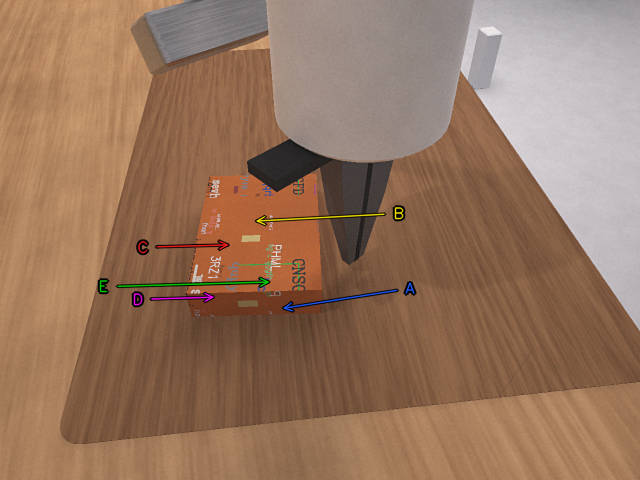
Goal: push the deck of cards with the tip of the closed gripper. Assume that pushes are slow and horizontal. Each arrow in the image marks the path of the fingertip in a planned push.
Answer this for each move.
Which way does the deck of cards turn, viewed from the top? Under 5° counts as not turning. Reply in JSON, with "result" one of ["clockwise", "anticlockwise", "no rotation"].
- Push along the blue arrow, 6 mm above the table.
{"result": "clockwise"}
